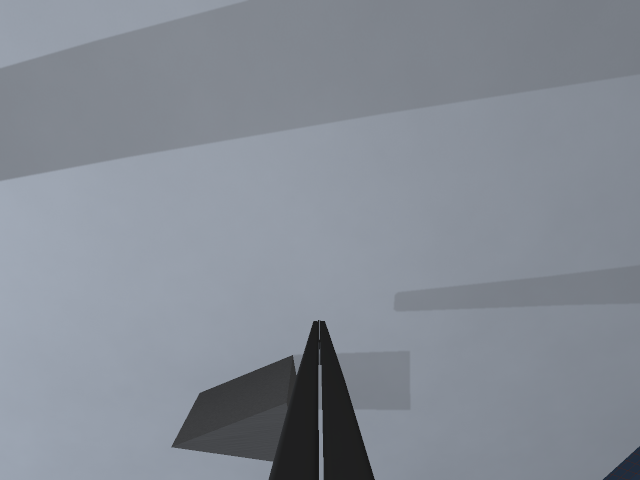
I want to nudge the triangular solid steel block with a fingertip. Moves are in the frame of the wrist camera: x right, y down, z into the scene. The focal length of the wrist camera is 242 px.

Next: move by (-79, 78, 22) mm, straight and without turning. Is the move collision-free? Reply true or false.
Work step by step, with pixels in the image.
Path of the gripper's tip: (319, 330) to (200, 435)
Height above the table: 23 mm to 23 mm
After 51 mm, a finger hits the triangular solid steel block at (265, 410).
Answer: false
